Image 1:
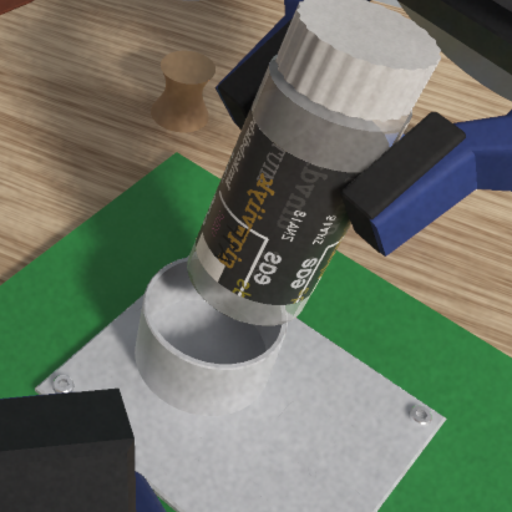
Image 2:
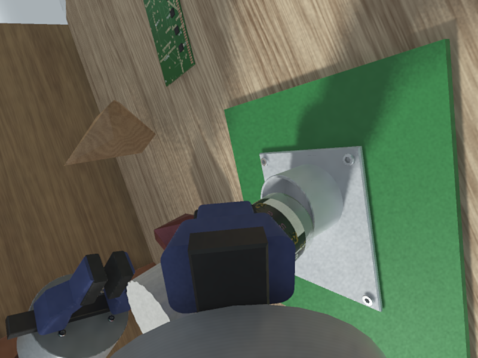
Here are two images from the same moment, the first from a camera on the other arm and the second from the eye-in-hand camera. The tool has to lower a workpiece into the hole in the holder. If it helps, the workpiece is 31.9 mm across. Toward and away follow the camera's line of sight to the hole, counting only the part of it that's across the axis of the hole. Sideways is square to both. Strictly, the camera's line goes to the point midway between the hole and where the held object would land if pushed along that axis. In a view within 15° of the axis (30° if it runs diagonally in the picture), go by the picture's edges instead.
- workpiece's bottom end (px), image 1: [243, 285]
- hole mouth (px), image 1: [215, 308]
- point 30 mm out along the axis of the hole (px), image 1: [236, 232]
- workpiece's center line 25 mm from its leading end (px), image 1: [278, 213]
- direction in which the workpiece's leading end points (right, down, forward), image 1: [-0.19, 0.73, 0.66]
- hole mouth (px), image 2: [284, 210]
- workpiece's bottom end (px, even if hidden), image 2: [286, 221]
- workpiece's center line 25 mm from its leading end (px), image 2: [254, 246]
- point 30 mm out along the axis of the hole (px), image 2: [238, 231]
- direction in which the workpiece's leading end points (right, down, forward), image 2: [0.66, -0.32, 0.68]
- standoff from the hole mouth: 6 mm
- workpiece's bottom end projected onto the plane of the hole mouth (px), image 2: [295, 217]
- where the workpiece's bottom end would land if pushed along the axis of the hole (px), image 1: [238, 300]
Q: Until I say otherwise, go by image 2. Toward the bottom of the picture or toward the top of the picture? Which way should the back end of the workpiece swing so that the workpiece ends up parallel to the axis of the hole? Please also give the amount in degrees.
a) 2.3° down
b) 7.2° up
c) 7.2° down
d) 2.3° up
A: b
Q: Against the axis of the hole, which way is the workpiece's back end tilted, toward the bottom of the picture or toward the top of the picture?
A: down
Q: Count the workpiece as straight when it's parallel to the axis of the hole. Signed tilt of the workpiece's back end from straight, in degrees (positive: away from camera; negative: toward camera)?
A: -8.8°
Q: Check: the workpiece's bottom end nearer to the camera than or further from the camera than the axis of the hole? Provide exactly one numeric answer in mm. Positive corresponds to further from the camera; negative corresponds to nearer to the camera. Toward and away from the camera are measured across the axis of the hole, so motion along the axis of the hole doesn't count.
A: -5
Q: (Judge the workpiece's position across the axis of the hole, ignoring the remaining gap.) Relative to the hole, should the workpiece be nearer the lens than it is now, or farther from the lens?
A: Farther
